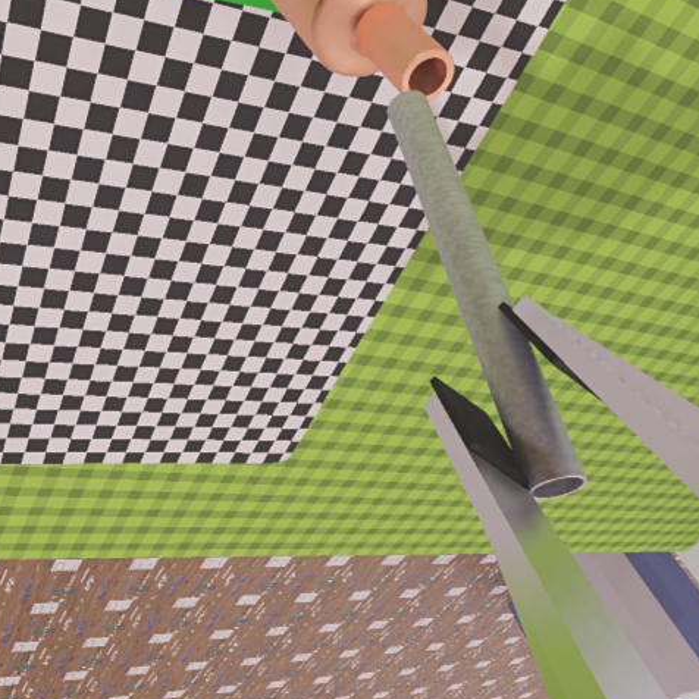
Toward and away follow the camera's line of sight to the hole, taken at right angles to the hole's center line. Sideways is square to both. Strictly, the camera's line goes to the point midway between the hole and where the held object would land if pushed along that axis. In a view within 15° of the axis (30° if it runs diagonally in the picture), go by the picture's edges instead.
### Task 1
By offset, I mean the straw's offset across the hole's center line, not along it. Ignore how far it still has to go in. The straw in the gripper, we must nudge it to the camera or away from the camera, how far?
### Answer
Away from the camera, 9.0 mm.
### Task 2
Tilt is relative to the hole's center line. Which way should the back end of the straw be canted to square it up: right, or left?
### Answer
It should be canted right.
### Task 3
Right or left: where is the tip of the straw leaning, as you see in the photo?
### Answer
right
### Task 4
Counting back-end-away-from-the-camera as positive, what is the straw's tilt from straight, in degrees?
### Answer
2 degrees
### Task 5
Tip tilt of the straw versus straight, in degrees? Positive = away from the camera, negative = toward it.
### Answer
-2°
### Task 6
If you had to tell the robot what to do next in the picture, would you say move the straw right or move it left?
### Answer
I'd say move it right.
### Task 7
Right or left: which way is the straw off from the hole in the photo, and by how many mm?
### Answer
Left, 8.4 mm
